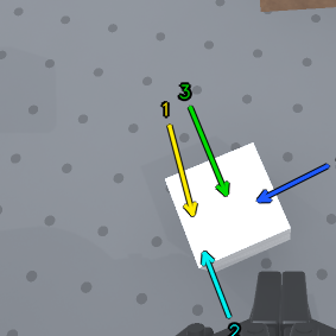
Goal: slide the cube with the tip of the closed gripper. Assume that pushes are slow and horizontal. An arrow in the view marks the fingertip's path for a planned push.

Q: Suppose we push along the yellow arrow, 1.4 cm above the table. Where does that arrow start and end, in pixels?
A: From [169, 125] to [192, 214]

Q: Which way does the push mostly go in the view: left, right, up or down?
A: down

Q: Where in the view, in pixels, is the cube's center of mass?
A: [232, 211]

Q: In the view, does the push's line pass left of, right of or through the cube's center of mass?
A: Left of it

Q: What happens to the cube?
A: It slides, and turns counterclockwise by about 60° (seen from above).
